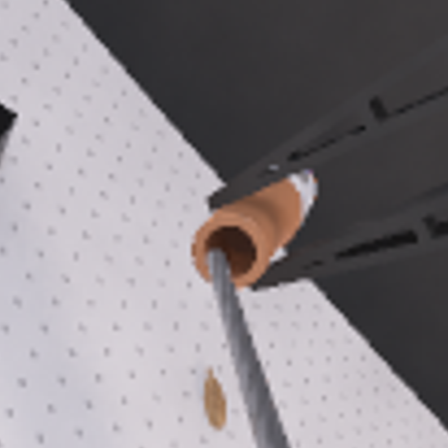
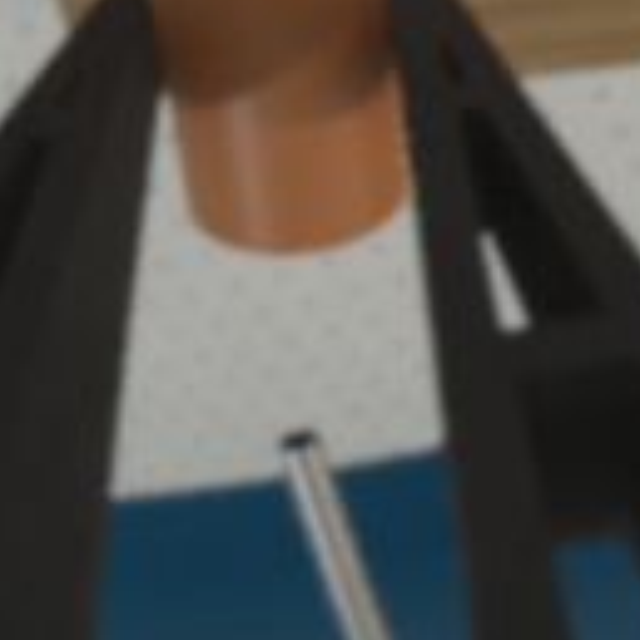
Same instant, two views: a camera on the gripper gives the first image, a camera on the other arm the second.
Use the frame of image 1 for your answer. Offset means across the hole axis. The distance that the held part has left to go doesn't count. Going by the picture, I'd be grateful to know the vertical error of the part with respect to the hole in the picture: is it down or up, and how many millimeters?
Up, 4.7 mm
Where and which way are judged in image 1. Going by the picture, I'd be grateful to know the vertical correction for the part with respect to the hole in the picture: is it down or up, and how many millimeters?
Down, 4.7 mm
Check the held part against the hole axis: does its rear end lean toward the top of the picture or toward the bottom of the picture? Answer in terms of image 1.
Down
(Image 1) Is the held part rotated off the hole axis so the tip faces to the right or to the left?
Left
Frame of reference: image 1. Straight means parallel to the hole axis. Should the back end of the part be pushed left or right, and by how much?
Left, 15°
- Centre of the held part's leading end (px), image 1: (215, 259)
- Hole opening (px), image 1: (229, 252)
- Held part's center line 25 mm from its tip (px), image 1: (224, 287)
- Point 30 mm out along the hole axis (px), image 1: (207, 279)
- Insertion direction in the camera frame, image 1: [-0.04, -0.24, 0.97]
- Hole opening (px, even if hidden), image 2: (297, 196)
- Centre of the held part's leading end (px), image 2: (297, 440)
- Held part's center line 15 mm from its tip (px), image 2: (334, 546)
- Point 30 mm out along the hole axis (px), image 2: (332, 420)
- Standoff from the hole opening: 29.2 mm
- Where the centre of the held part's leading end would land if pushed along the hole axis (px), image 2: (258, 220)
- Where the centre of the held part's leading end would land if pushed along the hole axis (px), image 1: (236, 234)
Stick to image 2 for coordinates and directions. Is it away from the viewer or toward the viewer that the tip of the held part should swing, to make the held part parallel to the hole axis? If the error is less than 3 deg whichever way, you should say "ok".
Toward
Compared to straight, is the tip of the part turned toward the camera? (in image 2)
No
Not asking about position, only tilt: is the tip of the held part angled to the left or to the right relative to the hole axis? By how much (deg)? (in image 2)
6 deg left
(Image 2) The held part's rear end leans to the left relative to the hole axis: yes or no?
No
